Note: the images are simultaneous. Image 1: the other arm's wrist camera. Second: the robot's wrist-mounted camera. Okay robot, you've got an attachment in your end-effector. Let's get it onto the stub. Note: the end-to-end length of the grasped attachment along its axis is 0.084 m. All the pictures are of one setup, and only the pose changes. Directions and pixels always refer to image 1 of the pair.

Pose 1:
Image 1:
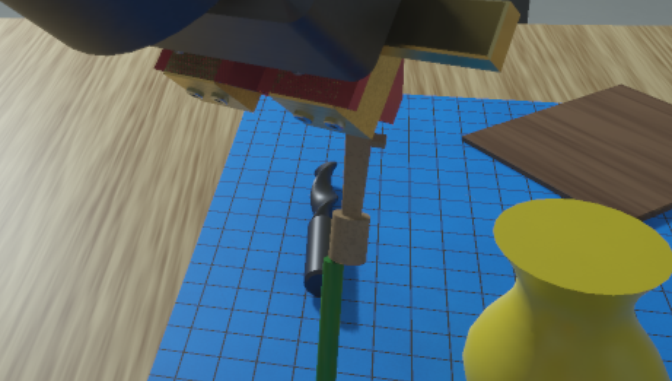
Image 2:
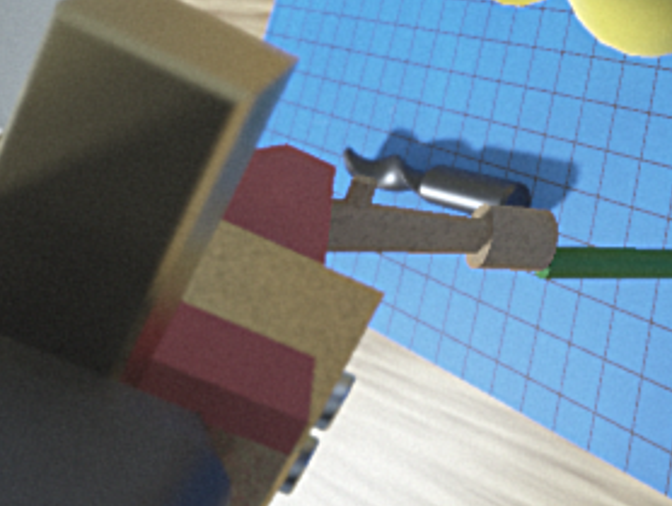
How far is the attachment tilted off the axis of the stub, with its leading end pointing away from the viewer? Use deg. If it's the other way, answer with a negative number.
-2
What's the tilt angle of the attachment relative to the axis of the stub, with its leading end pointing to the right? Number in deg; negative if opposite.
-2
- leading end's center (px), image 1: (347, 259)
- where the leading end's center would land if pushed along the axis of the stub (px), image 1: (347, 260)
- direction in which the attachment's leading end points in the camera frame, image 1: [-0.07, 0.99, 0.10]

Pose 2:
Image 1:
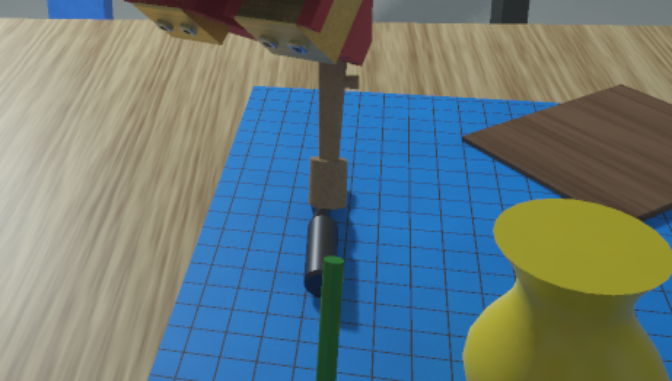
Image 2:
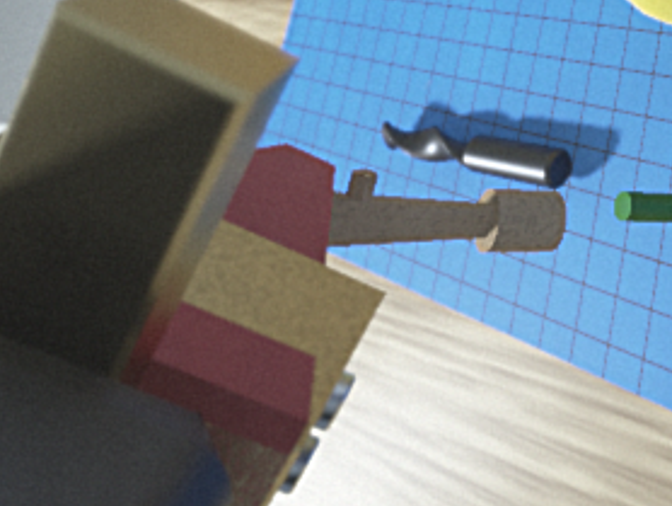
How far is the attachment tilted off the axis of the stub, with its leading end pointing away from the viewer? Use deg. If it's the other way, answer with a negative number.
-5
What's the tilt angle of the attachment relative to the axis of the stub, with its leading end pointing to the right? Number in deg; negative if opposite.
2
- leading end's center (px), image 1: (327, 205)
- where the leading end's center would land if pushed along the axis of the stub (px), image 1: (323, 259)
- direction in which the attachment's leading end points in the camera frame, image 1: [-0.03, 1.00, 0.03]

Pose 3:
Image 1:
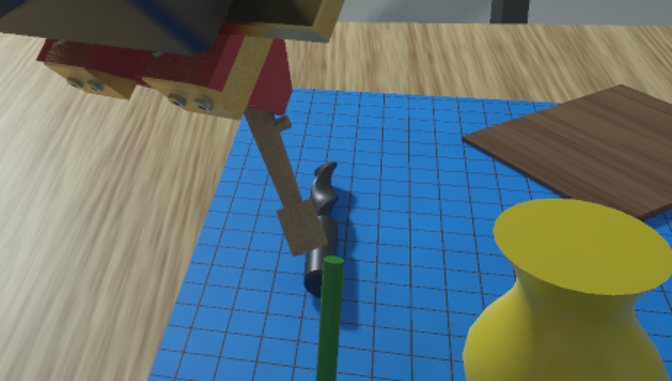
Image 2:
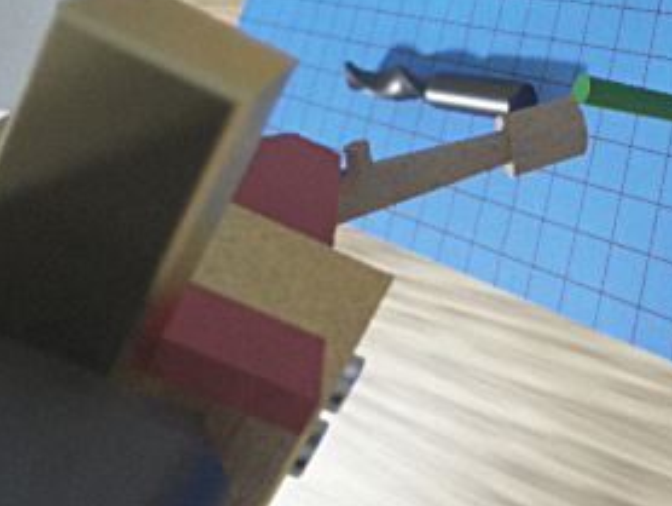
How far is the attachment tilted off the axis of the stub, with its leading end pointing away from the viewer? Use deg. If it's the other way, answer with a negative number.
-18
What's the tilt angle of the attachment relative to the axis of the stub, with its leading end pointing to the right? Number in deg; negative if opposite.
25
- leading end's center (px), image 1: (310, 250)
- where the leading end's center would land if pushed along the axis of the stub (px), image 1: (309, 268)
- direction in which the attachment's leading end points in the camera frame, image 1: [0.32, 0.91, -0.26]

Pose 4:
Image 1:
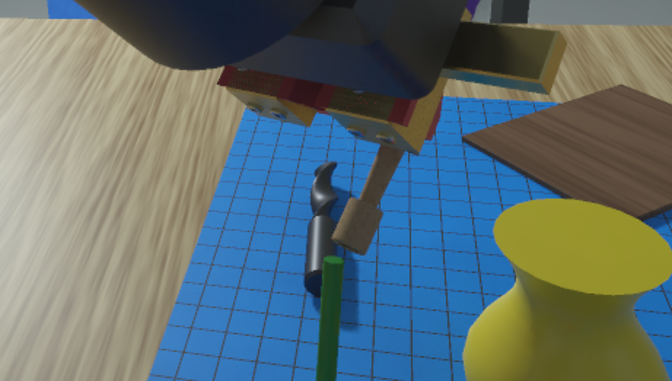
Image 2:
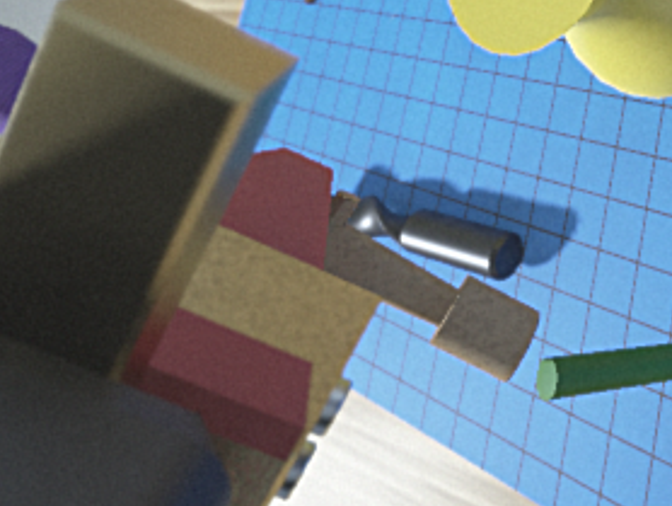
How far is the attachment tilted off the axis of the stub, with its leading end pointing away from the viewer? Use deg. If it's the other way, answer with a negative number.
-29
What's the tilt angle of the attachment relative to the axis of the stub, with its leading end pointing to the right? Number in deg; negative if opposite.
-20
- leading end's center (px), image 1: (348, 247)
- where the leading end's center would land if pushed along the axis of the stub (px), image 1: (347, 257)
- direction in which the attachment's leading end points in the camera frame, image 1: [-0.46, 0.85, -0.27]
